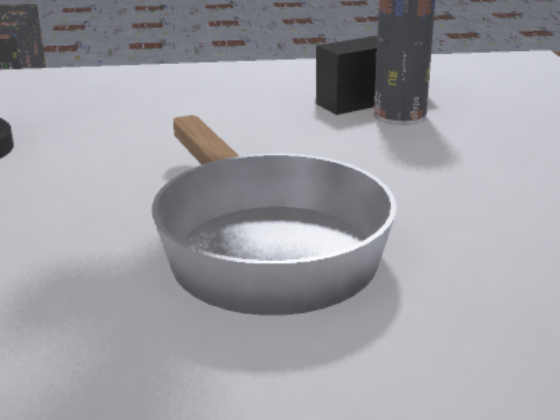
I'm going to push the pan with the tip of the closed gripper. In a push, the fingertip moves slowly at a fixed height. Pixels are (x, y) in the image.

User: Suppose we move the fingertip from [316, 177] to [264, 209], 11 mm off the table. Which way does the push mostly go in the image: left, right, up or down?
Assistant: left

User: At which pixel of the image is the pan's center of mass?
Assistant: [270, 233]

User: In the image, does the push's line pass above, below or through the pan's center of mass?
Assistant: Above it

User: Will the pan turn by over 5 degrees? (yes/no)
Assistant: yes
